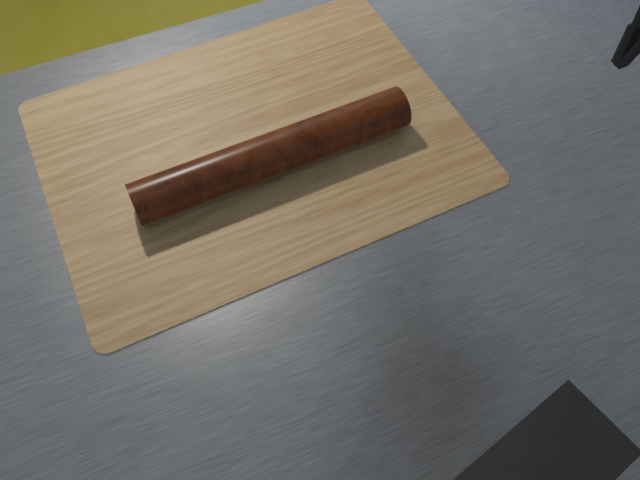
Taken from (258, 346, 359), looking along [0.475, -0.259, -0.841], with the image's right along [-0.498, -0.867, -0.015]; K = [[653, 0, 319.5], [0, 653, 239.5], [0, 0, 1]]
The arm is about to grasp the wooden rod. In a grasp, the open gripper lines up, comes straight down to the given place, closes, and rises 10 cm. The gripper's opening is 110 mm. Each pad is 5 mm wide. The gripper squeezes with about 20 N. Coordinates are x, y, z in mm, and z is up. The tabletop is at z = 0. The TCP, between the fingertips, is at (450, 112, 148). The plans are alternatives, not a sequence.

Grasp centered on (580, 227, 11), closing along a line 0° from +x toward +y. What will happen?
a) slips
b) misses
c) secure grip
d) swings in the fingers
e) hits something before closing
e

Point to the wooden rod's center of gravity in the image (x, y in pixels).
(273, 153)

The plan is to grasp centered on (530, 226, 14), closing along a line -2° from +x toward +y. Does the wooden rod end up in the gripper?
Yes.

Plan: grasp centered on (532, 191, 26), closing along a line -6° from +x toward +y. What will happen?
It slips out as the fingers close.

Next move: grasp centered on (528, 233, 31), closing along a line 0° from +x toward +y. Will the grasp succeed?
No.

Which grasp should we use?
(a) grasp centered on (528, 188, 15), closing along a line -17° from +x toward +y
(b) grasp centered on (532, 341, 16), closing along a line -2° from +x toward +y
(a)

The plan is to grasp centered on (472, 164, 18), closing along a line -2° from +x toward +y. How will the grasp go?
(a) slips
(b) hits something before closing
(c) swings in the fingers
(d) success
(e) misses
b

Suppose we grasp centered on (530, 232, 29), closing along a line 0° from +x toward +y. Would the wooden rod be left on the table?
Yes.

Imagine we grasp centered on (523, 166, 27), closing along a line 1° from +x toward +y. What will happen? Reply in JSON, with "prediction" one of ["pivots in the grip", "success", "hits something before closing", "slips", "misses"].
{"prediction": "slips"}
